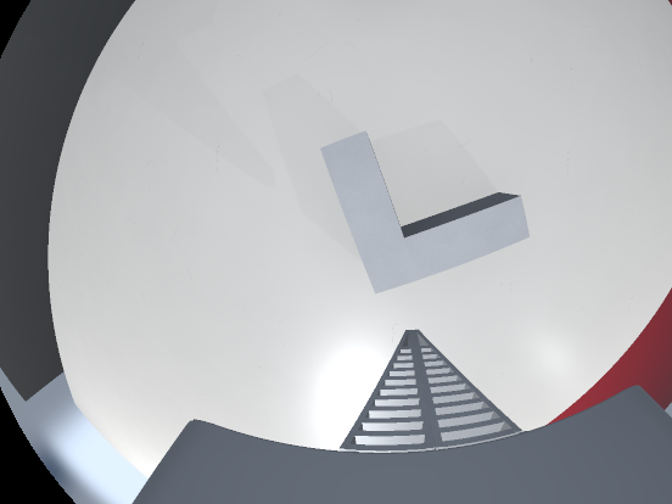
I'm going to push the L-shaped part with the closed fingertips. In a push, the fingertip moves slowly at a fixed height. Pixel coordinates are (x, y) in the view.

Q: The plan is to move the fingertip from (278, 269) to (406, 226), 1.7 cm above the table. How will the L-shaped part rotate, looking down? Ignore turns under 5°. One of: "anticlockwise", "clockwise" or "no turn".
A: no turn
